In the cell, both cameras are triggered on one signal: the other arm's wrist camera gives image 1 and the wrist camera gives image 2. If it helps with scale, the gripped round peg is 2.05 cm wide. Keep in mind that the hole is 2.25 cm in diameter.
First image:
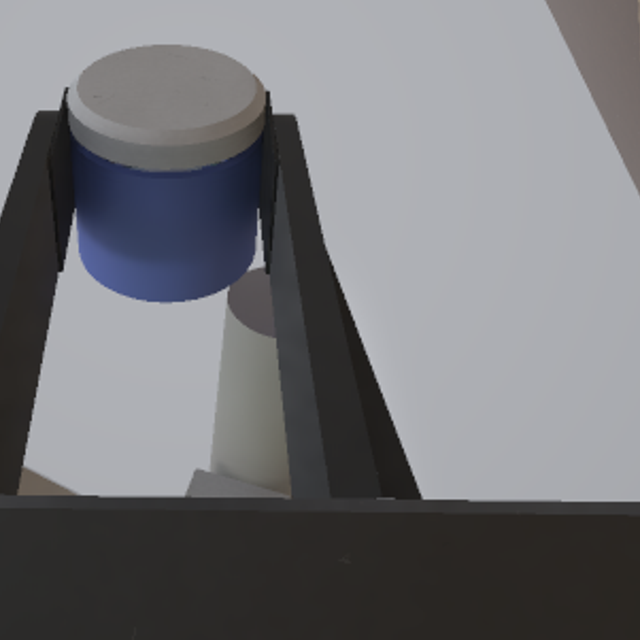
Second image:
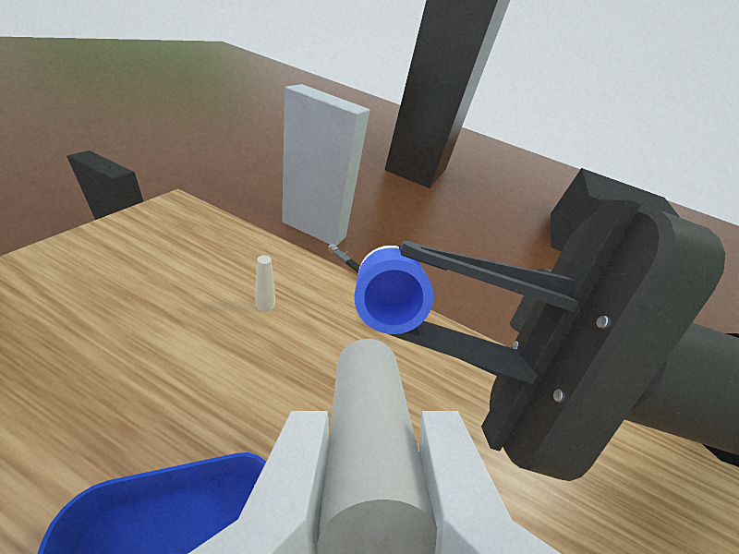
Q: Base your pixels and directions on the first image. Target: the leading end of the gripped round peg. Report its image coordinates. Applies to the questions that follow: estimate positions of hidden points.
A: (282, 301)

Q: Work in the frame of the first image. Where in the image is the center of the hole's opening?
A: (167, 241)

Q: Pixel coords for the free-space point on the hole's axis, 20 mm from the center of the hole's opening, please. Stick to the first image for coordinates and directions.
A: (167, 327)

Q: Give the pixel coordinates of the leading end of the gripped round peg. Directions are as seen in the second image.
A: (367, 365)

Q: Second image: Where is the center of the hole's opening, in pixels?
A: (393, 298)

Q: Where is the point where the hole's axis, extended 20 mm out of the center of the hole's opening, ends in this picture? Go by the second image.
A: (397, 320)

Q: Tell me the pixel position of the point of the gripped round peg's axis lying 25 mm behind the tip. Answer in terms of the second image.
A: (370, 414)

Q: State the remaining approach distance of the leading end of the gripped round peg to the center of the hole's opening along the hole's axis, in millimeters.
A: 16.3 mm

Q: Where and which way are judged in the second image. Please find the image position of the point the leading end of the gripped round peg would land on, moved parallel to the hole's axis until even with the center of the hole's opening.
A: (367, 343)

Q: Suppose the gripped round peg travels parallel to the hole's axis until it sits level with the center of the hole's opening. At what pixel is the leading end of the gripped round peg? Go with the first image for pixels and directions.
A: (289, 230)

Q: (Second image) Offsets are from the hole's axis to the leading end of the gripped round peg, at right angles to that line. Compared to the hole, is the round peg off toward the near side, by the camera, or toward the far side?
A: Toward the far side, 18.3 mm.

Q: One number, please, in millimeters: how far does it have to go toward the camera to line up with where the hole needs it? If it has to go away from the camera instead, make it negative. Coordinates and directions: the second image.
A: +18.3 mm

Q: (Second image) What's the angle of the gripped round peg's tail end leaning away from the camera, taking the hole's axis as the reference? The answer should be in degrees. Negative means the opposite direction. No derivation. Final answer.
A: -1

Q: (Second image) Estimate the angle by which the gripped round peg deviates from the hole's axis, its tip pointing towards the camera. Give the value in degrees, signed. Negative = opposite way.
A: -1

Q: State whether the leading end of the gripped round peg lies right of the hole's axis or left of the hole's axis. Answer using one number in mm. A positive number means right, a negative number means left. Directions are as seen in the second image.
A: -10.8

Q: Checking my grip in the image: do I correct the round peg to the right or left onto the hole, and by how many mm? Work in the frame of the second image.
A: Right, 10.8 mm

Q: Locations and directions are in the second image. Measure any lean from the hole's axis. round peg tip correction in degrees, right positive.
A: 3
